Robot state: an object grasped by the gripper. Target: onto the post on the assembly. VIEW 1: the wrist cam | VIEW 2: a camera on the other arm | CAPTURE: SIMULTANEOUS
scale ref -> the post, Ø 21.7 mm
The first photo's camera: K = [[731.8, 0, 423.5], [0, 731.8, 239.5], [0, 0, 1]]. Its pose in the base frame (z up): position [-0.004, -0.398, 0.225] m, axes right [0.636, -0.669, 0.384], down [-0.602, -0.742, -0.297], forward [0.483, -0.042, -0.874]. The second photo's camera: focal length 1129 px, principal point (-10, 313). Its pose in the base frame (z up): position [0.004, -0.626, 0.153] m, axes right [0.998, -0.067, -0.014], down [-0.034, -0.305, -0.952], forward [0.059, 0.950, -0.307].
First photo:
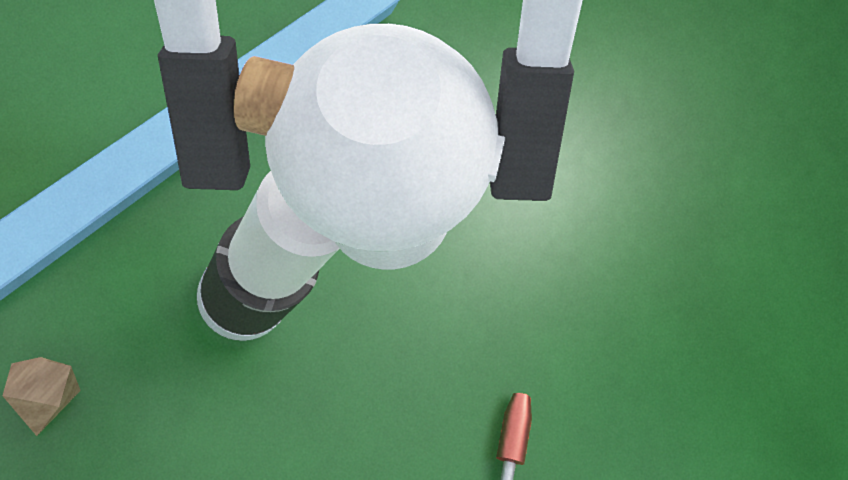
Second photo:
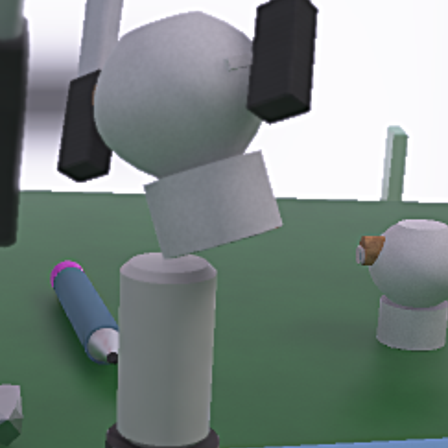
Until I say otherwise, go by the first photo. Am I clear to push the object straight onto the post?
Not yet. Swing the object's rear end 21.6° to the right, pivoting on its bottom. Move the object 14.7 mm to the left and 1.6 mm toward the top of the picture. Then guide it straight on.
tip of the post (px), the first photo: (310, 203)
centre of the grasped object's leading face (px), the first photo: (388, 209)
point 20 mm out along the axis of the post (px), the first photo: (337, 167)
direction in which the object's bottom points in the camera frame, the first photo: [-0.02, 0.32, 0.95]
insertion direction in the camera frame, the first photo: [-0.38, 0.30, 0.87]
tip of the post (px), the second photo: (168, 262)
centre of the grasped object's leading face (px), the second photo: (222, 242)
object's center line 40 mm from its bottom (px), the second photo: (171, 62)
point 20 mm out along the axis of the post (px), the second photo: (171, 174)
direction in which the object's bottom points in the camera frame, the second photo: [0.28, 0.96, 0.05]
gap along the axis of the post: 7.2 mm
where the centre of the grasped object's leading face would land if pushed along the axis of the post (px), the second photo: (221, 275)
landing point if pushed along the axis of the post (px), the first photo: (377, 220)
